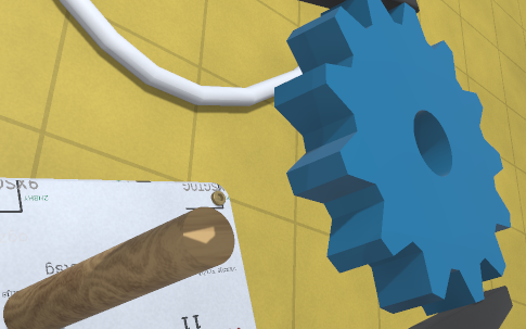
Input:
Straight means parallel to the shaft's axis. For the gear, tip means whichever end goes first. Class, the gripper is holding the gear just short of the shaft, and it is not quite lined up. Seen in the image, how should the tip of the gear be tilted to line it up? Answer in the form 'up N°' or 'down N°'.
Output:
down 2°
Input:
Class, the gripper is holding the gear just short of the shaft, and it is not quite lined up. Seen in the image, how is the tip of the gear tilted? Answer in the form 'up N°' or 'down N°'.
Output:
up 2°
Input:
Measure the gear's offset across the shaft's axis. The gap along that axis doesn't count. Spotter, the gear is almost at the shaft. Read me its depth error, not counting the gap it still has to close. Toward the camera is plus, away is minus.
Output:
-7 mm
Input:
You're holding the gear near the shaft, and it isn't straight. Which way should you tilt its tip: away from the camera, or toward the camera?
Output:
away
